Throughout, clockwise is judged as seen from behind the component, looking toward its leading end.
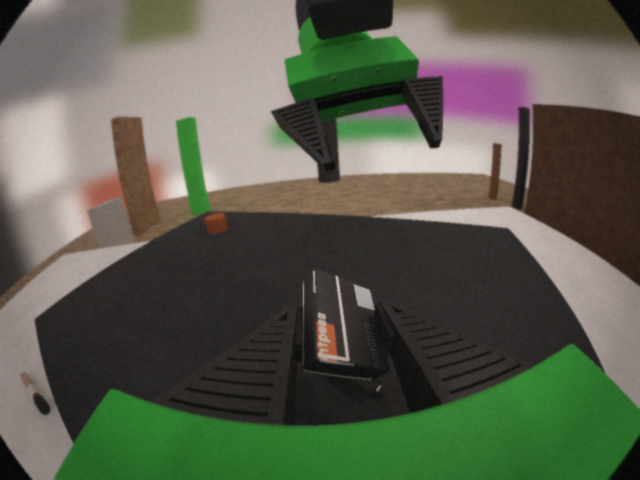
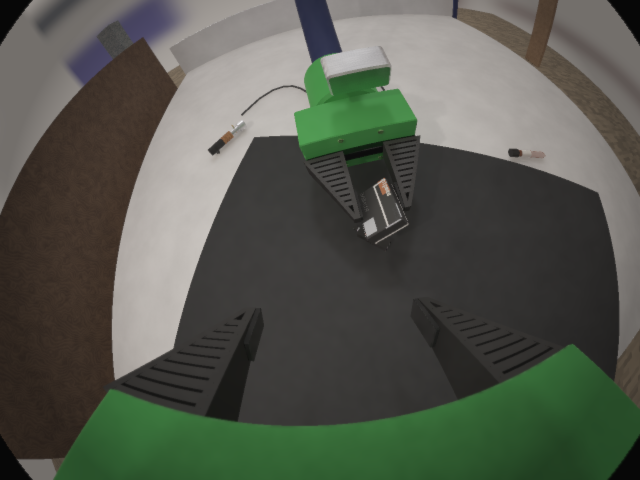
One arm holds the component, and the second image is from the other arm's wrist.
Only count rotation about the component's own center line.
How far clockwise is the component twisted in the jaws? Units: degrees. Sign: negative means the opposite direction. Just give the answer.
30
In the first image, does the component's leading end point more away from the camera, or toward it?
Away
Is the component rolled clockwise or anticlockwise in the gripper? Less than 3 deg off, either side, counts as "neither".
Clockwise
